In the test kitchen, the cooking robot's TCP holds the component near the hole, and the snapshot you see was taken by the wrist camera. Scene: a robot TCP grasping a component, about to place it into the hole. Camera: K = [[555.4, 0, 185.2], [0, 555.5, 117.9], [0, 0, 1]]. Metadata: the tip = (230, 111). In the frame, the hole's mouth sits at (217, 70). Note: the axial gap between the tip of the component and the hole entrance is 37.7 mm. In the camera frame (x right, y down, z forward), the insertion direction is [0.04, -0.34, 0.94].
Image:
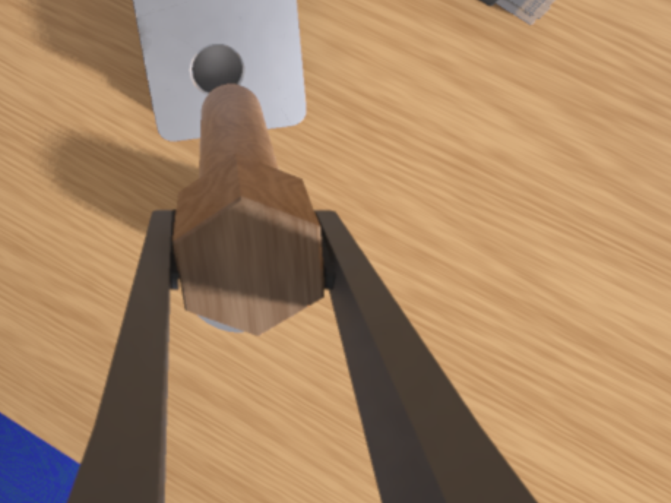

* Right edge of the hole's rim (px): (242, 68)
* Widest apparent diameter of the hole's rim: 51 px
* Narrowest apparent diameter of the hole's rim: 49 px
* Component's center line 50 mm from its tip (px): (238, 174)
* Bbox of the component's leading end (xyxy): [206, 88, 254, 133]
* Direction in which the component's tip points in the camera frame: [0.04, -0.34, 0.94]
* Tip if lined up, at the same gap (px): (218, 99)
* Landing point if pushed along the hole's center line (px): (227, 80)
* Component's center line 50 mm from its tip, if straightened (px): (238, 174)

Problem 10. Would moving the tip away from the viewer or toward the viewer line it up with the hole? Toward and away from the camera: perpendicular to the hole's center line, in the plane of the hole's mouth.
Toward

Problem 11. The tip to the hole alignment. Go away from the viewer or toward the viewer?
Toward

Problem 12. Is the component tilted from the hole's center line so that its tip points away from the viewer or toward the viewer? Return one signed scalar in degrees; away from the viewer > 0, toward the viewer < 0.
0.0

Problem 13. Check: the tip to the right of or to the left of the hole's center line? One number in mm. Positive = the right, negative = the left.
4

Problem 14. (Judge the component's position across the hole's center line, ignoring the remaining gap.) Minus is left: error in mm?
4 mm
